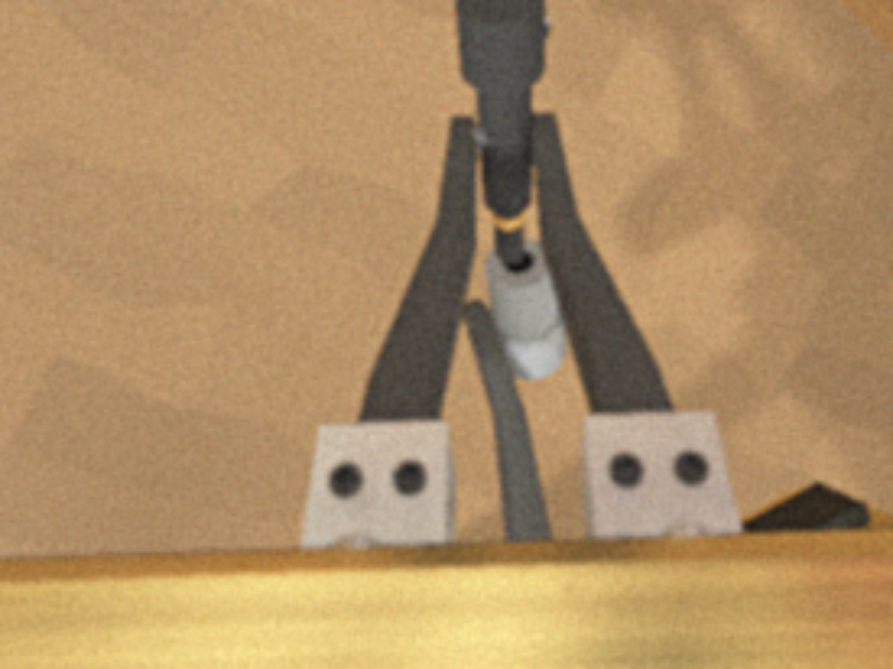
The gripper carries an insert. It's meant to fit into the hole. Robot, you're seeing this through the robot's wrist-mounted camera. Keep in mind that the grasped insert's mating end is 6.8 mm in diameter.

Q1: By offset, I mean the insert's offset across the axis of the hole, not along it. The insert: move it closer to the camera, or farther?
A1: Farther

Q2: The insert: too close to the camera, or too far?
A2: Too close

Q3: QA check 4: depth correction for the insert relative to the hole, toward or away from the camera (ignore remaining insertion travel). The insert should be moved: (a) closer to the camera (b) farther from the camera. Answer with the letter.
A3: b

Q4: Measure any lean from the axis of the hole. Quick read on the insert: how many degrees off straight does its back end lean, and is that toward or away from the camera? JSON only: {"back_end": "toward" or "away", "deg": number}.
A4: {"back_end": "toward", "deg": 1.9}

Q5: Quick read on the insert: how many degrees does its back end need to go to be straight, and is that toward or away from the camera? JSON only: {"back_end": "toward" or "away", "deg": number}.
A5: {"back_end": "away", "deg": 1.9}

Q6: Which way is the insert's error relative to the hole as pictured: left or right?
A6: Left

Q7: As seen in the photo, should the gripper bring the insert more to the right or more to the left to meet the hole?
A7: It should bring it more to the right.

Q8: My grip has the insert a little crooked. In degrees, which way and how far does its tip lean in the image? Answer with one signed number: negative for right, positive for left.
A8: 3.4°

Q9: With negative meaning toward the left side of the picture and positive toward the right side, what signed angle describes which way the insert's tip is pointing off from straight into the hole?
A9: -3.4°

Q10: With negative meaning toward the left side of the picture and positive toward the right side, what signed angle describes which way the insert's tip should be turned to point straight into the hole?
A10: +3.4°
